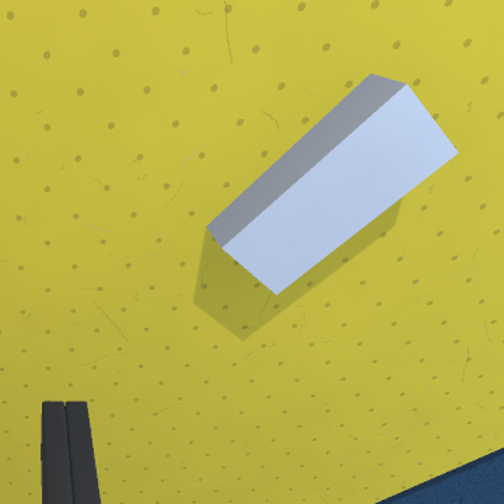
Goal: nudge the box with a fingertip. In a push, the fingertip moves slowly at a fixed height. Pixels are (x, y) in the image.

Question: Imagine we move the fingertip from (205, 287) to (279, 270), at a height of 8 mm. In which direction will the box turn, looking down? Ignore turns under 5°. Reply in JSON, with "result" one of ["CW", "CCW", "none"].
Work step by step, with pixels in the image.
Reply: In the image, it goes mostly right.
The center of mass is at (319, 193). Projected to the push's height, it's at (316, 190).
The push's line passes below the center of mass.
Pushing right, below the center of mass, turns it counterclockwise.
Answer: {"result": "CCW"}
